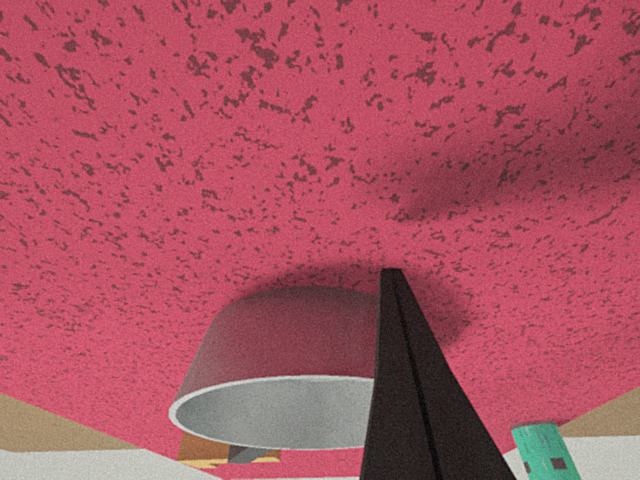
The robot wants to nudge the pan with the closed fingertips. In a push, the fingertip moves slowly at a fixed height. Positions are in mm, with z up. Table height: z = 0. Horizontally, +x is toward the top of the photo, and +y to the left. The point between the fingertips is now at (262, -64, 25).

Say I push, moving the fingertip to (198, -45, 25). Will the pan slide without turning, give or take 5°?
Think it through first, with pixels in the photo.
The push goes from (389, 271) to (335, 344).
In the photo, it goes mostly down.
The center of mass is at (308, 371). Projected to the push's height, it's at (307, 382).
The push's line passes through the center of mass.
Pushing down, through the center of mass, slides it with almost no turn.
Answer: Yes
